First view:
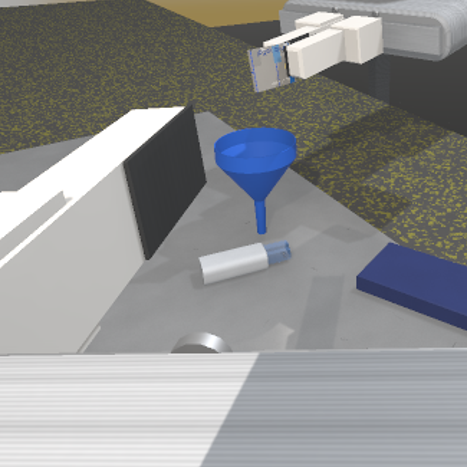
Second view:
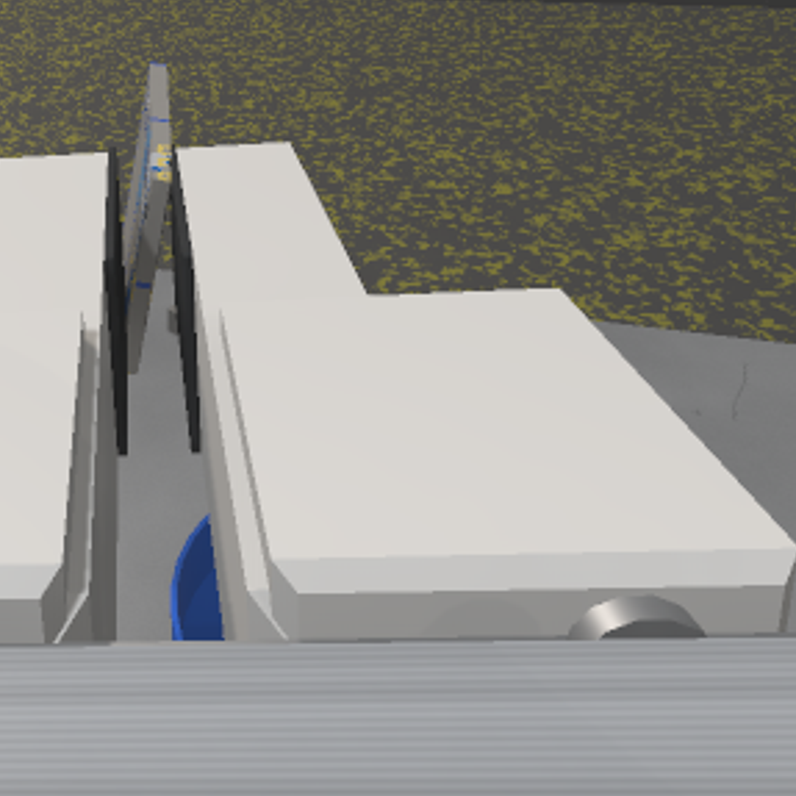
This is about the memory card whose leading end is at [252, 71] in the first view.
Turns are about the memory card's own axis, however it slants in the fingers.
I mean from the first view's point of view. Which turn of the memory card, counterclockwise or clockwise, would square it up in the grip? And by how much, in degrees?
Clockwise, 11 degrees
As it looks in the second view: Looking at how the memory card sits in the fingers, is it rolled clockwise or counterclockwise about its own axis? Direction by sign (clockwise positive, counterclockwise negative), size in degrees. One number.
11
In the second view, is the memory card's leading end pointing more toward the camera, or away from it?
Away
